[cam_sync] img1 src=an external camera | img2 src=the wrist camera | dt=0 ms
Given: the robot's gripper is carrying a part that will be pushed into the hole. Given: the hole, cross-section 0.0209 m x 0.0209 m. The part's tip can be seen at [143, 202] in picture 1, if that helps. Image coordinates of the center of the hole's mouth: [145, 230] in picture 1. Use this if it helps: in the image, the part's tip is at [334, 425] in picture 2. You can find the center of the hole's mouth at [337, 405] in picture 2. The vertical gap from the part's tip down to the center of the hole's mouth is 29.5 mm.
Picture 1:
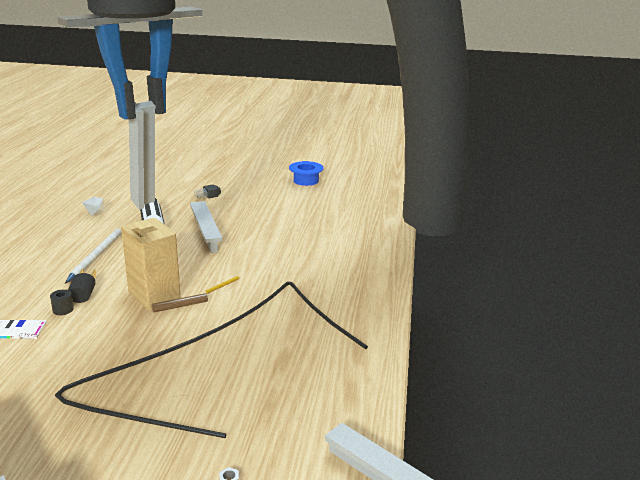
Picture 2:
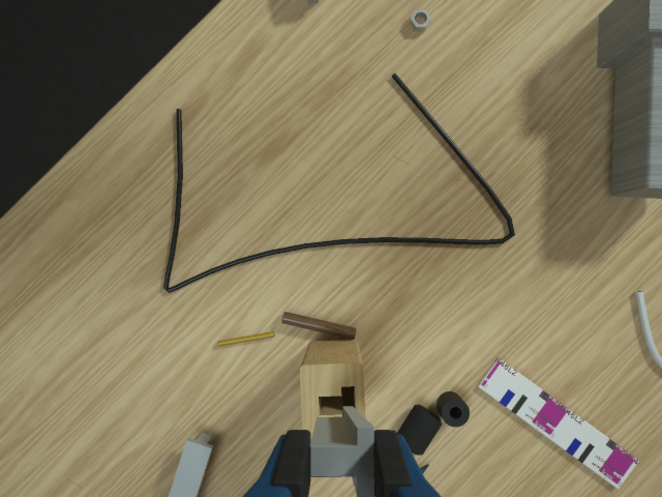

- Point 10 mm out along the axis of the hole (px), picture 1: [144, 221]
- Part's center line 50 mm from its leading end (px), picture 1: [143, 158]
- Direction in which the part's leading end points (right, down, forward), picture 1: [-0.16, 0.76, 0.63]
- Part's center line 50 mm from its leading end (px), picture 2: [337, 437]
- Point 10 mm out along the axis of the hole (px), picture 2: [337, 411]
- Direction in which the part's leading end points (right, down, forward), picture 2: [-0.02, 0.28, 0.96]
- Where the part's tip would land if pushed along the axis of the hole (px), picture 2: [335, 406]
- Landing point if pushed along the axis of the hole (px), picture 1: [146, 230]

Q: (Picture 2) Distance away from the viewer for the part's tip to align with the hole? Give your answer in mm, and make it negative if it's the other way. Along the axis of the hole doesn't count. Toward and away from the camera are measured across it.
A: 0

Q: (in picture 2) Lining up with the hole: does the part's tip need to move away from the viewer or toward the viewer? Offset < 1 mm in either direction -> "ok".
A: ok

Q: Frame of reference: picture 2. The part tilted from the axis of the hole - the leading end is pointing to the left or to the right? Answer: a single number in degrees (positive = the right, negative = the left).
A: -1

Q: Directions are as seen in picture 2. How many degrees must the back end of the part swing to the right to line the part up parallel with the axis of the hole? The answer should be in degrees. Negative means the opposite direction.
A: -1

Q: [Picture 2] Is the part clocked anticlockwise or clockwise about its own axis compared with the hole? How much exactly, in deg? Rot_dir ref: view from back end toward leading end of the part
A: Clockwise, 2 degrees

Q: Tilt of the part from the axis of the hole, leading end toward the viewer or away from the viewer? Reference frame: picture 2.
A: Away

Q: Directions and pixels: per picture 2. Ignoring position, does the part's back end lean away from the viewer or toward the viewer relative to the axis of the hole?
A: Toward

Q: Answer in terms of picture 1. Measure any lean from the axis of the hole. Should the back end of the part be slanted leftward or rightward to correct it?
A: It should be slanted leftward.

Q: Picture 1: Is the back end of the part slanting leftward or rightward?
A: It slants rightward.
